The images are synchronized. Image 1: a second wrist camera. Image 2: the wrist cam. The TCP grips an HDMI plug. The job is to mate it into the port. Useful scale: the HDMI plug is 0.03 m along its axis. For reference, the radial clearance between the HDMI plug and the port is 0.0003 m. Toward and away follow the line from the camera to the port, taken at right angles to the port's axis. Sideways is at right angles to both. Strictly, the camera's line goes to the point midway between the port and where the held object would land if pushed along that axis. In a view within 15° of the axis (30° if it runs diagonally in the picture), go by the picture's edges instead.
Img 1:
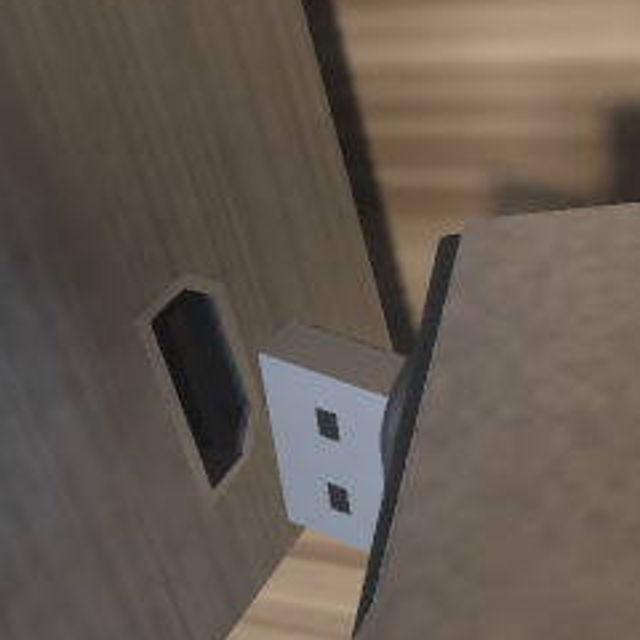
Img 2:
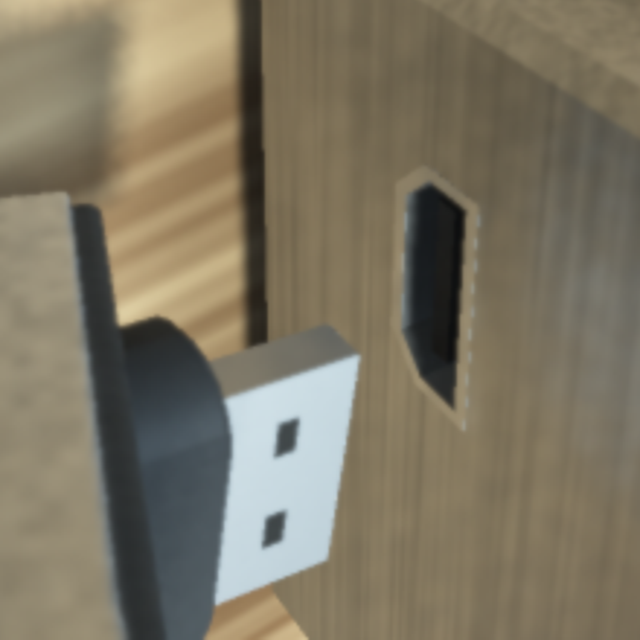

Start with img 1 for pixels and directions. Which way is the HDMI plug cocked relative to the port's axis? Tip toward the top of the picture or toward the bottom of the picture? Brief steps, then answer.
Tip at (294, 410)
10 mm back along its center line: (442, 464)
If it were straight, that would be at (442, 442)
The difference has a component of 21.0 px toward the bottom of the picture
At about 19.16 px/mm, that's 21.0 / 19.16 = 1.1 mm
Its back end leans asin(1.1 / 10) = 6° that way, so its tip points toward the top of the picture
Answer: Up
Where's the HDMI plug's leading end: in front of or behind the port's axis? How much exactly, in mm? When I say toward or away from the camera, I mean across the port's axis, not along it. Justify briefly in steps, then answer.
Img 1: tip at (294, 410), port at (208, 380)
Img 2: tip at (320, 431), port at (431, 288)
Let g be the gap along the axis, d the offset away from img 1's camera, and s the offset downward in img 1
s ≈ 0.6 mm
In img 1 it looks 5.2 mm out along the axis: 0.8 g + 0.6 d = 5.2
In img 2 it looks 4.6 mm across the axis (down is positive): -0.99 d + 0.17 s = 4.6
Solving: g = 9.9 mm, d = -4.5 mm
Answer: In front, 4.5 mm
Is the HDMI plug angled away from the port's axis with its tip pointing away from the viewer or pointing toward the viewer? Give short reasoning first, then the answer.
Tip at (294, 410)
10 mm back along its center line: (442, 464)
If it were straight, that would be at (442, 442)
The difference has a component of 7.3 px away from the viewer
At about 8.08 px/mm, that's 7.3 / 8.08 = 0.9 mm
Its back end leans asin(0.9 / 10) = 5° that way, so its tip points toward the viewer
Answer: Toward
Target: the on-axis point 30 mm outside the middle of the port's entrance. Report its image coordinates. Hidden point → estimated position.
(634, 472)
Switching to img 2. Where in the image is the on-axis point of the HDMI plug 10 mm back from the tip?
(163, 488)
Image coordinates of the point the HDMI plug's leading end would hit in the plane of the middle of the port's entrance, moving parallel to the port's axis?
(467, 365)
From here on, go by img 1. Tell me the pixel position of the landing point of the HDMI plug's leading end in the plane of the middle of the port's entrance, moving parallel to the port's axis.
(159, 380)
